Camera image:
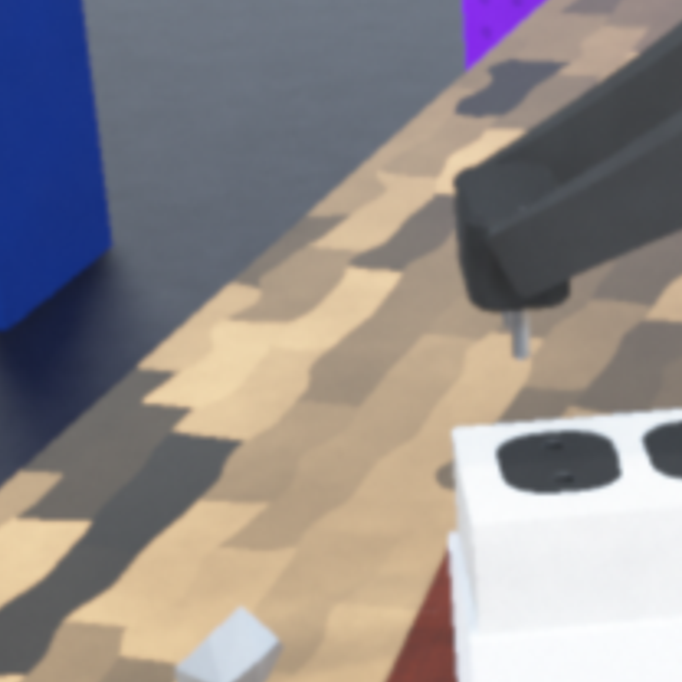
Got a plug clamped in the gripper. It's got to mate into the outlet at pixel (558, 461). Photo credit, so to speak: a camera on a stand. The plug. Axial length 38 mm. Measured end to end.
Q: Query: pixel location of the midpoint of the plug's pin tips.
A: [516, 341]
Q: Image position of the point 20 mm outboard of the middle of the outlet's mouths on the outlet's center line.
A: [555, 382]
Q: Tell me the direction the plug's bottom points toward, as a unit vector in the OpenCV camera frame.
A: [0.02, 0.88, 0.48]
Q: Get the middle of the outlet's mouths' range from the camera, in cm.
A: 65.6 cm
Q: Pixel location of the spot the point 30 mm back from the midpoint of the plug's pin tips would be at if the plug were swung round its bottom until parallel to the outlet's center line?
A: [510, 221]
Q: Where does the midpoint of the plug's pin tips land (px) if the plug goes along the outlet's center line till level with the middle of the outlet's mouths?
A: [521, 435]
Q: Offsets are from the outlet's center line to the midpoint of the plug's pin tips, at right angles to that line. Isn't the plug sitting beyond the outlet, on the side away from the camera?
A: Yes
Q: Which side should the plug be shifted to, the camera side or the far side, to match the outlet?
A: The camera side, 15.5 mm.
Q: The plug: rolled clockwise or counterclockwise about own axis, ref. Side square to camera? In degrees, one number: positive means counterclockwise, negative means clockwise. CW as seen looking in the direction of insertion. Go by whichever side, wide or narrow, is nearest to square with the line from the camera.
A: 5
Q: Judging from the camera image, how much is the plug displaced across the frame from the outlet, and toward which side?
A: 8.6 mm toward the left
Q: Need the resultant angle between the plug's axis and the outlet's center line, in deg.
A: 0°
